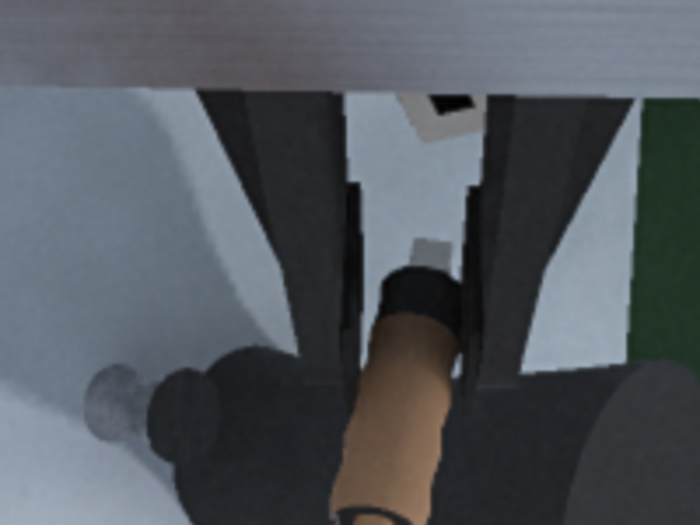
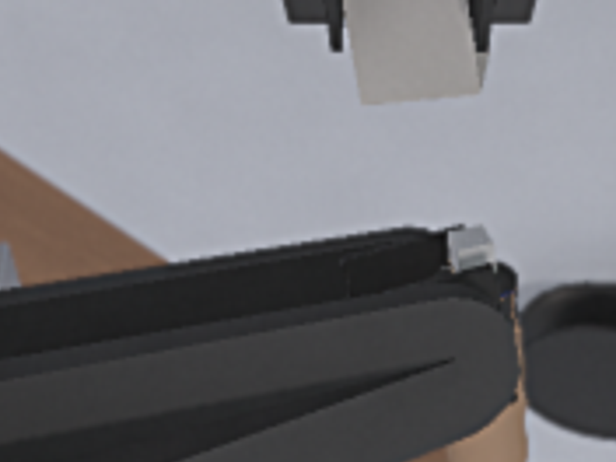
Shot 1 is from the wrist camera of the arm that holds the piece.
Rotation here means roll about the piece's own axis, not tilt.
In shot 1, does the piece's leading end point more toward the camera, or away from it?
Away
